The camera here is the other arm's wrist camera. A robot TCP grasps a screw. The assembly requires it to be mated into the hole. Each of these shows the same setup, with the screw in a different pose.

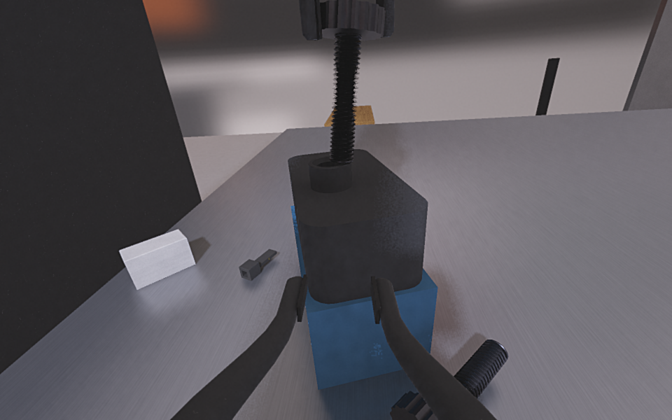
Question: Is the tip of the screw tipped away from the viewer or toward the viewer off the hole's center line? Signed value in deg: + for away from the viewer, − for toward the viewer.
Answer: -3.9
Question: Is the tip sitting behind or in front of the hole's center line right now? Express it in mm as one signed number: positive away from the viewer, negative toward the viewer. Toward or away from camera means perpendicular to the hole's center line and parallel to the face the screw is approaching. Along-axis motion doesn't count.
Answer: -2.8
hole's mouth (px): [329, 161]
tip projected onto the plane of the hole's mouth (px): [341, 162]

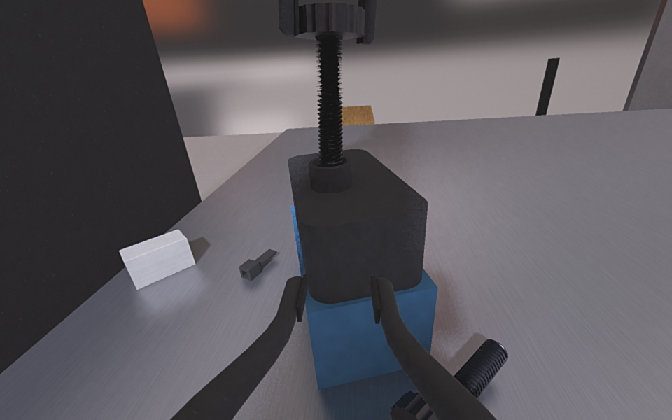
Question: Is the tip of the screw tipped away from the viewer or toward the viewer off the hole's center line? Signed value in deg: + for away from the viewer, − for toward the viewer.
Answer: -1.4
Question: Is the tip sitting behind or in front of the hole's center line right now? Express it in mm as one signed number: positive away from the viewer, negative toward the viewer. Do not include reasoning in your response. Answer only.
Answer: -1.6
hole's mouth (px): [329, 161]
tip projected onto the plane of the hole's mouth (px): [331, 162]

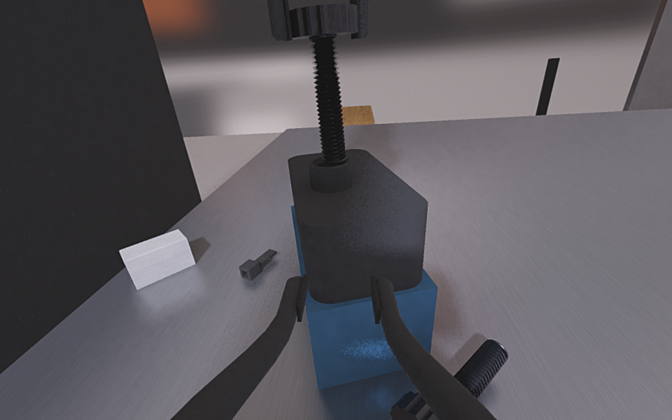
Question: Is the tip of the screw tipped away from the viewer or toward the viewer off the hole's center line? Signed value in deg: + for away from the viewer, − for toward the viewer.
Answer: 2.5
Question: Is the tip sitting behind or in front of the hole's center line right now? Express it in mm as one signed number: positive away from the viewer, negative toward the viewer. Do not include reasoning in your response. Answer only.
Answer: 0.3
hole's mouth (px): [329, 161]
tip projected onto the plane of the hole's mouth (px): [334, 160]

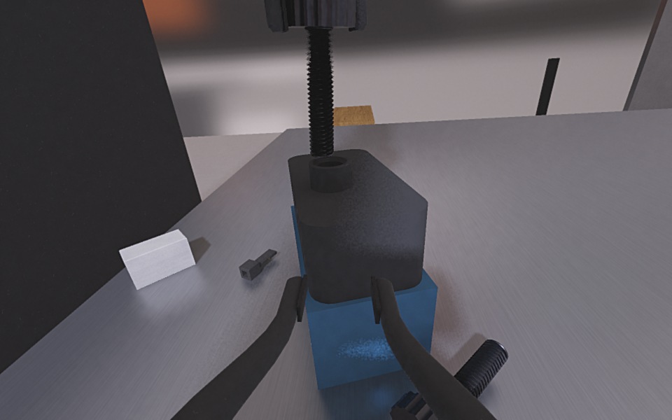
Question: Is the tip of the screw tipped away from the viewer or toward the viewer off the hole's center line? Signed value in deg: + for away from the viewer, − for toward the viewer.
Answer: 4.6
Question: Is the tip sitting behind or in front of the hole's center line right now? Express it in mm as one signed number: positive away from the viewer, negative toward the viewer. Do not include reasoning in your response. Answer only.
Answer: 0.9
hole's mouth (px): [329, 161]
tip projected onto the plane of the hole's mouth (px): [322, 161]

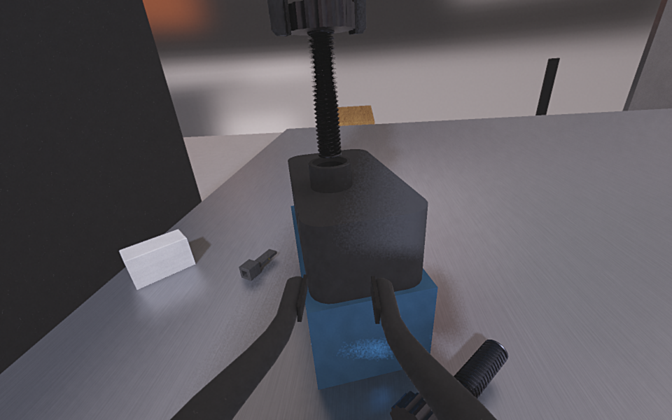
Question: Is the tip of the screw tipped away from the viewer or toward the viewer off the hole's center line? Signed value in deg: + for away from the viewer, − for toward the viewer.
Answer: 0.0
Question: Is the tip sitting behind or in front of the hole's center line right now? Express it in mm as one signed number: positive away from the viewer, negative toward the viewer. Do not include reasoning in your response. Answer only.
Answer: 2.1
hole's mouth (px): [329, 161]
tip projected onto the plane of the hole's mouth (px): [330, 160]

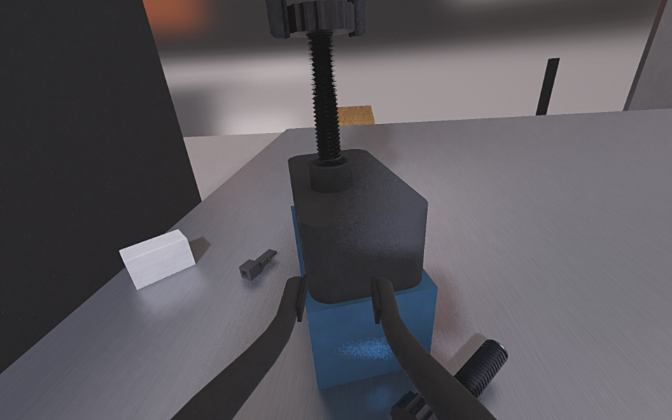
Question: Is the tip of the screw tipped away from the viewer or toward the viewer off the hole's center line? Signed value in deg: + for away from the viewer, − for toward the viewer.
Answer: 0.0
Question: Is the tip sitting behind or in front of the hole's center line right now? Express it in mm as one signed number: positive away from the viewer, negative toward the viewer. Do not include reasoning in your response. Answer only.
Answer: 0.0
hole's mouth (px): [329, 161]
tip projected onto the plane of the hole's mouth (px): [329, 161]

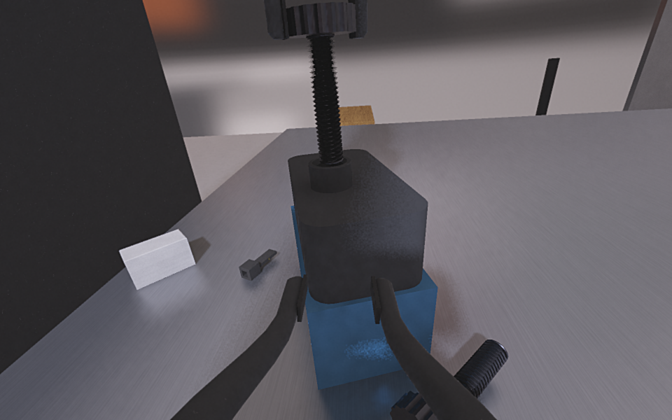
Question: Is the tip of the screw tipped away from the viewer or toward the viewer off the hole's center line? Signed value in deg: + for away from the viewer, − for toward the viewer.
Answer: 2.5
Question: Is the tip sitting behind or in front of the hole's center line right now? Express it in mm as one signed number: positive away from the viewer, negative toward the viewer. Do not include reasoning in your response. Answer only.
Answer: -1.7
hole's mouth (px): [329, 161]
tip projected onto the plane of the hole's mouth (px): [331, 162]

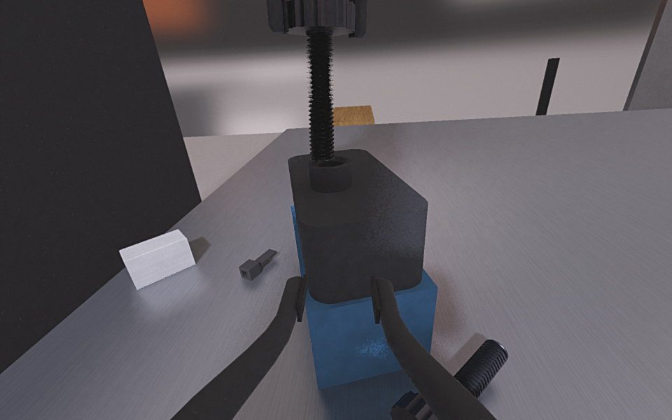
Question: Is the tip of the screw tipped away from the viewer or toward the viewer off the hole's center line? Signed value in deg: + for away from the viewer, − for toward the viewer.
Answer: -1.6
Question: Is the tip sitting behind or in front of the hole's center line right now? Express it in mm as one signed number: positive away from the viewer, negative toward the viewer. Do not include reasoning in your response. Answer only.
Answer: -2.5
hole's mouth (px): [329, 161]
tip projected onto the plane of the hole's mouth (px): [322, 163]
